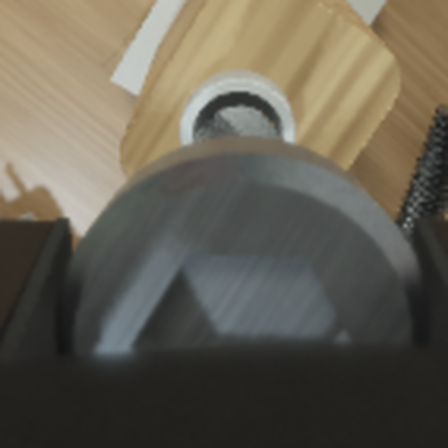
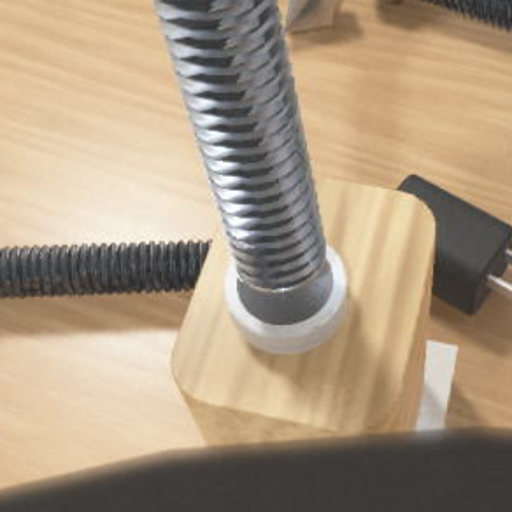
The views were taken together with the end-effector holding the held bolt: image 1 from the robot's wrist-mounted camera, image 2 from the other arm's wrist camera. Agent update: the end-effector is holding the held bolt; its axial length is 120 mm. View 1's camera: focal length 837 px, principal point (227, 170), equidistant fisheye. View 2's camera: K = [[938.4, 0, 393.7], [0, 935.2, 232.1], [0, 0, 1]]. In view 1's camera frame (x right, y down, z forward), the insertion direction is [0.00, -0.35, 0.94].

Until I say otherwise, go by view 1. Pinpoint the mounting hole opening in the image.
(238, 135)
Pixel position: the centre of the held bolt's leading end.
(239, 150)
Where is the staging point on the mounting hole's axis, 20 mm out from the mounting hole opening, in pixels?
(239, 165)
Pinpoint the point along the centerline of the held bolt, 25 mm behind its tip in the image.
(239, 167)
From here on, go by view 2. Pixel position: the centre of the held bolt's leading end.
(281, 259)
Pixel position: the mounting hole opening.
(285, 281)
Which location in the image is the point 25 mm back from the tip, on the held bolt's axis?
(259, 173)
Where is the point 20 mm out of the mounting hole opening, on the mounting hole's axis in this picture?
(275, 234)
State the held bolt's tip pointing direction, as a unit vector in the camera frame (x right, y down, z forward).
[0.08, 0.67, 0.74]
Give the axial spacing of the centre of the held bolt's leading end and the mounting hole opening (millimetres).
9.9 mm
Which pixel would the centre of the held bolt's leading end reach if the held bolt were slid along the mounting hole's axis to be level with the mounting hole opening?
(285, 281)
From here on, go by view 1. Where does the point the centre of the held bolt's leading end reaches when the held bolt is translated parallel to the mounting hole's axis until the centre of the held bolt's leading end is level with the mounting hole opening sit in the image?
(238, 135)
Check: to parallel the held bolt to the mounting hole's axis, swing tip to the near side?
yes
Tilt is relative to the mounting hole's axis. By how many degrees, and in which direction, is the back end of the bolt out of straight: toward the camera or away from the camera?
12°, toward the camera
